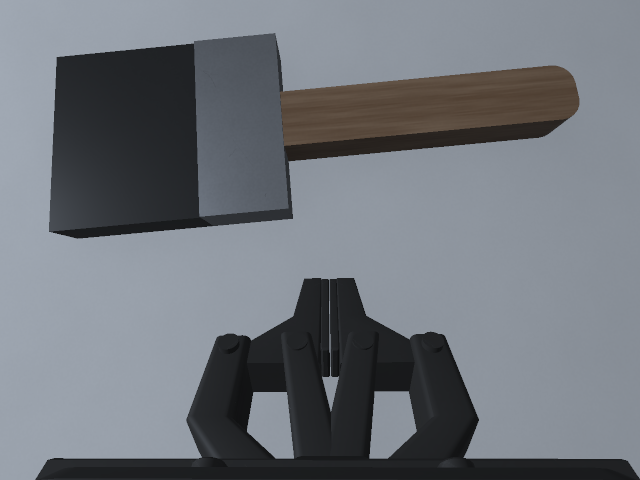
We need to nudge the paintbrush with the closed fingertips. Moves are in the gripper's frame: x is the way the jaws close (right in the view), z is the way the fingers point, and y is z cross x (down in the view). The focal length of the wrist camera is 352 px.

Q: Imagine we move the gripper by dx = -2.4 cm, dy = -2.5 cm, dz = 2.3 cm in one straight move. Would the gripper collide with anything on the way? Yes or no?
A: Yes
